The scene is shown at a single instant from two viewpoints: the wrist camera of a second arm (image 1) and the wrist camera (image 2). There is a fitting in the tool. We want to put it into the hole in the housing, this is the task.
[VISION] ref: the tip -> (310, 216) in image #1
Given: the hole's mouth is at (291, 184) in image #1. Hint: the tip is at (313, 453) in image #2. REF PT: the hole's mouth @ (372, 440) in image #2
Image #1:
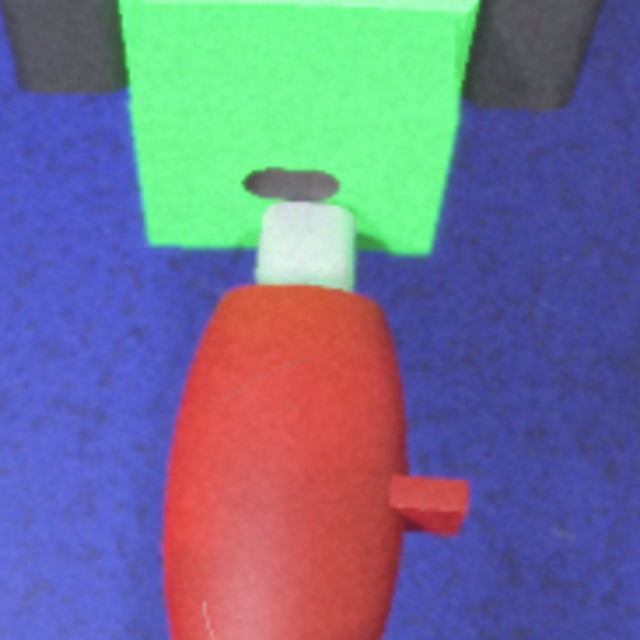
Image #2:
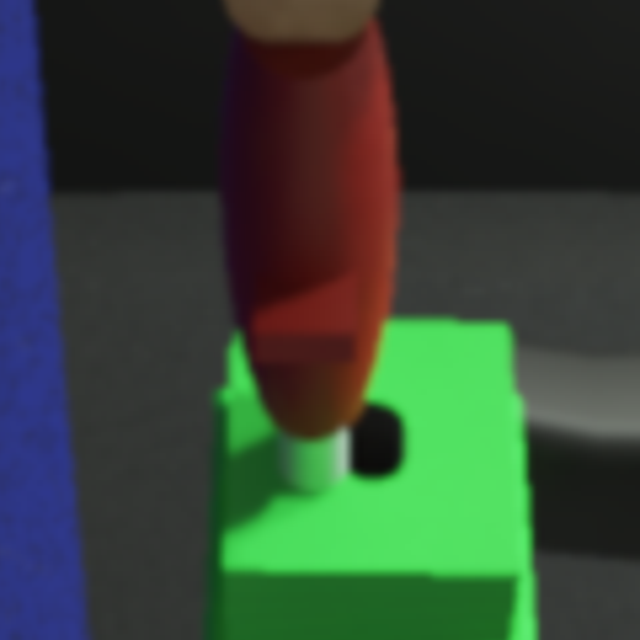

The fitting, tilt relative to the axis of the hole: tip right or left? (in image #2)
Right
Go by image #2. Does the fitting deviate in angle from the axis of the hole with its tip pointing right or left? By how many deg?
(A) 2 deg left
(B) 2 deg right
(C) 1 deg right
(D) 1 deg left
B
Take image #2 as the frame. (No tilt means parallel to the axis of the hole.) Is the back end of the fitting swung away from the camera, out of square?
Yes
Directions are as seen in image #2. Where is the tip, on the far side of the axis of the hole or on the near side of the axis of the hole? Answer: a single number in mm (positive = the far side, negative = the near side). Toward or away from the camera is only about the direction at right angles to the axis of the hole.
-1.5
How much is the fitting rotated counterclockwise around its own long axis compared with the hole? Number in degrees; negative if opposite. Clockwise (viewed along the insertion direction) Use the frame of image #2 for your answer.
0
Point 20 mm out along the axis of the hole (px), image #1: (282, 463)
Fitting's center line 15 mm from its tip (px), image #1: (293, 417)
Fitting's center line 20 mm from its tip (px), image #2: (308, 208)
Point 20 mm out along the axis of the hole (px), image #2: (384, 208)
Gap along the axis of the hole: 0.3 mm
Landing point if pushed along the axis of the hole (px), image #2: (313, 456)
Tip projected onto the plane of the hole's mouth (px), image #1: (310, 212)
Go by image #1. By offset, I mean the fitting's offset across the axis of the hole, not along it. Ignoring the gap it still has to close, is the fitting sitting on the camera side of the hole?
No
